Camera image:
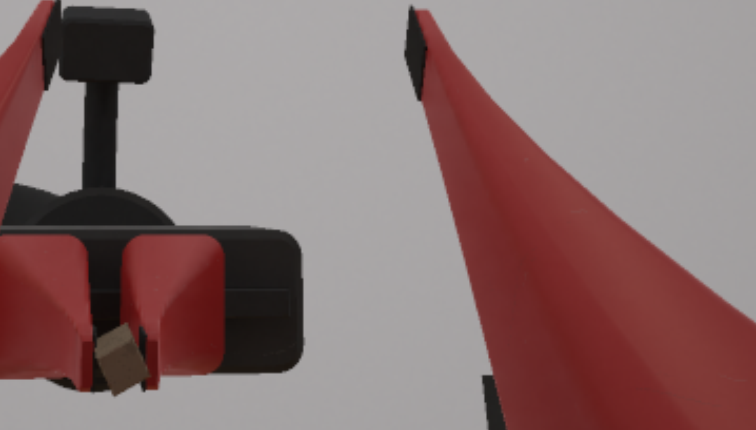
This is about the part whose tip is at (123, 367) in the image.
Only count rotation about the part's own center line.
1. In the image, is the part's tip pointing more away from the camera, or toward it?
toward
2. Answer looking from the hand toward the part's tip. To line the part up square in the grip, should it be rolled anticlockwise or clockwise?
anticlockwise
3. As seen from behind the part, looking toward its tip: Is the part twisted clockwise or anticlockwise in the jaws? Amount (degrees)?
clockwise, 27°
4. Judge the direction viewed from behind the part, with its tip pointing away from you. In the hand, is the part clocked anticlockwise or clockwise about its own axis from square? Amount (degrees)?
clockwise, 27°
